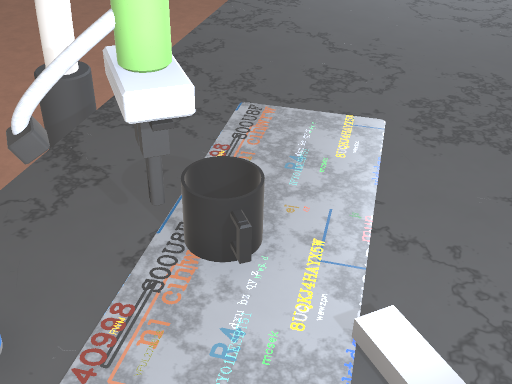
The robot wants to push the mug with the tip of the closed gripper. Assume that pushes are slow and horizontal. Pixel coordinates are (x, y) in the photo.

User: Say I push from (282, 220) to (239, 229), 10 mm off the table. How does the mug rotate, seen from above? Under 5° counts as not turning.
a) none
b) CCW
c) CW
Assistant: a
